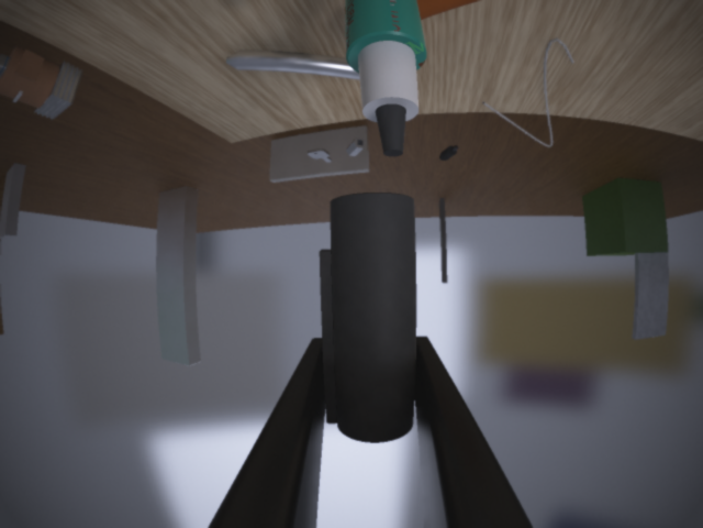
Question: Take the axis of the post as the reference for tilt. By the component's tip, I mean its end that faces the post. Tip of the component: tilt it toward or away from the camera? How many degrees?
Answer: Away, 2°

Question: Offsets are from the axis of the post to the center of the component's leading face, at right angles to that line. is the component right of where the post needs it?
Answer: no

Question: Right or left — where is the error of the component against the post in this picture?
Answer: Left

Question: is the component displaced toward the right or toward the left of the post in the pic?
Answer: toward the left

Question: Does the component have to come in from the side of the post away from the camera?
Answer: Yes
